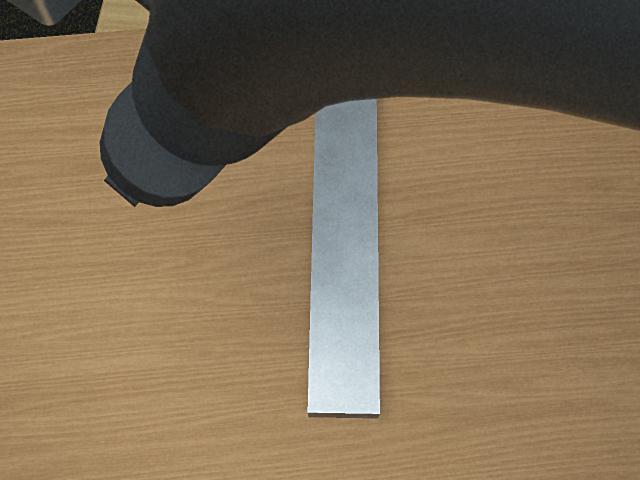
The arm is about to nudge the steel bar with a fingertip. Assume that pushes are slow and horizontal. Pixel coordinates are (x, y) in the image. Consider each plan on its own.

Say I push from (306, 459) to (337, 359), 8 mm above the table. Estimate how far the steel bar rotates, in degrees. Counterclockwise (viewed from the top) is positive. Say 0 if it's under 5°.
0

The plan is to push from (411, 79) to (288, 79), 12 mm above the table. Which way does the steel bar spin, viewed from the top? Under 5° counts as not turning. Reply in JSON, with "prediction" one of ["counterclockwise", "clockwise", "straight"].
{"prediction": "counterclockwise"}

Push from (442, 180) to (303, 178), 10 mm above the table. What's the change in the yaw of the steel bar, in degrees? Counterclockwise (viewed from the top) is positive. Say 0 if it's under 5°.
24

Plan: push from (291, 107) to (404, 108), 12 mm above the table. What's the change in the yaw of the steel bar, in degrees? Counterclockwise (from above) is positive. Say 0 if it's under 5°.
-26

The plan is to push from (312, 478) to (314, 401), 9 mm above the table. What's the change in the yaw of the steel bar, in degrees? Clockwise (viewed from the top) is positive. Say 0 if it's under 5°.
0

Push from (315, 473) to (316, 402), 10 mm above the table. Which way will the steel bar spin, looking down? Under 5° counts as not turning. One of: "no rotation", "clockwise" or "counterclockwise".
no rotation
